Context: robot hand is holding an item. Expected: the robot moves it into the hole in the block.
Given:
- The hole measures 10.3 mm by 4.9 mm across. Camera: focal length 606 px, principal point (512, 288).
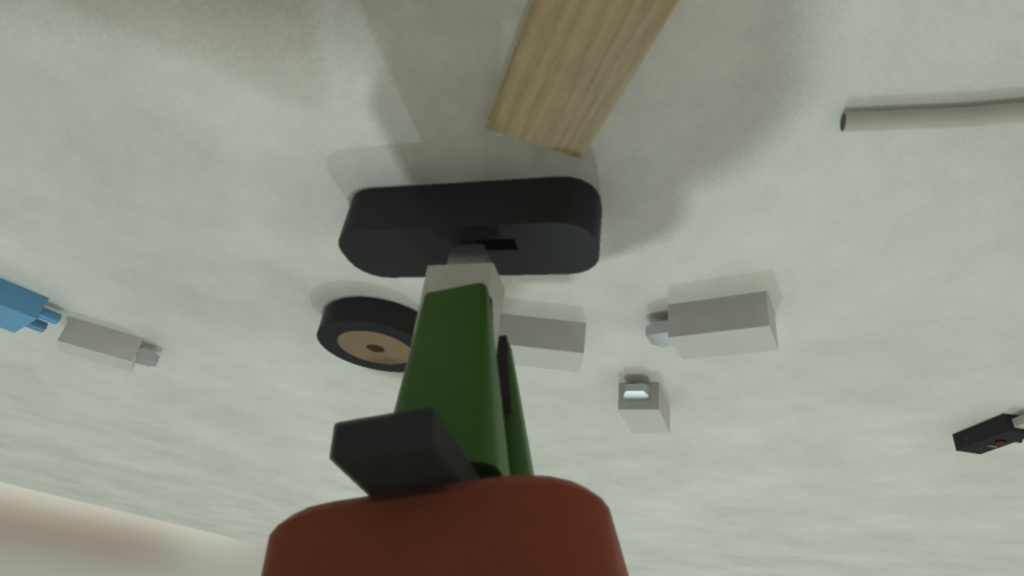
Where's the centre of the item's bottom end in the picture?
(471, 248)
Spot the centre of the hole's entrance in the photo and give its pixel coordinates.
(497, 244)
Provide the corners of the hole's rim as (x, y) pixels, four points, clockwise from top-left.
(475, 239), (514, 238), (518, 249), (480, 250)
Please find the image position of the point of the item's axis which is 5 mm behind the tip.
(469, 264)
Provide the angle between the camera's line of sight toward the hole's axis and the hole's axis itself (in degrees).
56°
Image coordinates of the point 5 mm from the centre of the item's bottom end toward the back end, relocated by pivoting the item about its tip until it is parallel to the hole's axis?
(468, 264)
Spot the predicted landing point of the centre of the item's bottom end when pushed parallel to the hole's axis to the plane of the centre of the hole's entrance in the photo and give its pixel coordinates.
(472, 247)
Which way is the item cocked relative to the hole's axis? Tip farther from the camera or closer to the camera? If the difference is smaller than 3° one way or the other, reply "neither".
neither
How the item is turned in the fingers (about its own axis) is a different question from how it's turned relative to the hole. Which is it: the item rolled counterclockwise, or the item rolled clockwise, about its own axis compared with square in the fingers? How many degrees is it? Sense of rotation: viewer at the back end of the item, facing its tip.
Clockwise, 1°
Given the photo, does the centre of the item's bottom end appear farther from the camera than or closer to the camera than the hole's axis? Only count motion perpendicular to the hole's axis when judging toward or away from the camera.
Farther
